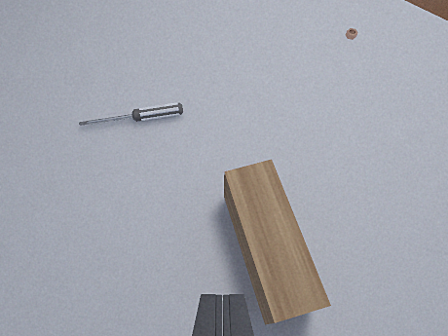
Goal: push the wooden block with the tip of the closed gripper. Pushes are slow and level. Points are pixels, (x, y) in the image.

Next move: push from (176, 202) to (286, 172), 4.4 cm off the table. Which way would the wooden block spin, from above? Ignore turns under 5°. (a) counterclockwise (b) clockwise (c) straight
b

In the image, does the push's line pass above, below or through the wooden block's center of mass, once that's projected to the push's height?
Above it

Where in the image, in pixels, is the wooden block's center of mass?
(268, 242)
